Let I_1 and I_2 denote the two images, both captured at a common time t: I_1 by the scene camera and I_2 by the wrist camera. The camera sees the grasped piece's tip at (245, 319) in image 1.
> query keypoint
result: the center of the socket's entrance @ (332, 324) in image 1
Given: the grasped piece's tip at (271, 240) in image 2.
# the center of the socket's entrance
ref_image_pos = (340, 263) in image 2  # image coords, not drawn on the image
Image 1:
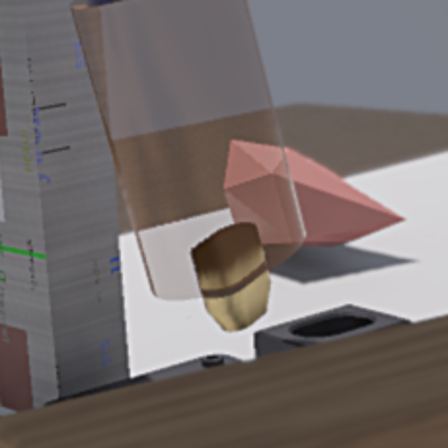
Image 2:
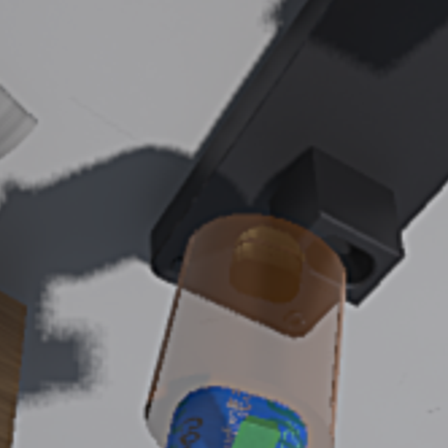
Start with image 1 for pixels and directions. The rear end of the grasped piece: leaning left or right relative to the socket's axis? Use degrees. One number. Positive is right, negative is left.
-10
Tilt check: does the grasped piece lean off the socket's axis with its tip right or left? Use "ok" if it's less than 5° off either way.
right
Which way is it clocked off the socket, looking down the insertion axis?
Counterclockwise
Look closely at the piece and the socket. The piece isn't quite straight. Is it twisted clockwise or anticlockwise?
anticlockwise
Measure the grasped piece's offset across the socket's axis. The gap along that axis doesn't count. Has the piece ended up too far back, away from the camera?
No
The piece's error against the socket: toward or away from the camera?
Toward
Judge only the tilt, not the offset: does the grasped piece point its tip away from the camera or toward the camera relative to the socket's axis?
away
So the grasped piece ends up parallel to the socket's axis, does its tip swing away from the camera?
no
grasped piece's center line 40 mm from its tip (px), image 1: (168, 32)
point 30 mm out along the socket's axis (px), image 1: (320, 111)
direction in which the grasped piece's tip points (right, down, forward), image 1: [0.25, 0.93, 0.27]
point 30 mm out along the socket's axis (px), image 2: (357, 393)
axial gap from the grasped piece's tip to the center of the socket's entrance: 4 mm
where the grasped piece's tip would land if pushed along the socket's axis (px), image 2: (269, 224)
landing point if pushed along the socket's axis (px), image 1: (247, 348)
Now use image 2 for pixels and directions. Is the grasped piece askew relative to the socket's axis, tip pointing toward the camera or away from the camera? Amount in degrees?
away, 9°
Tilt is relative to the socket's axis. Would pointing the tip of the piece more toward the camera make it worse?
No
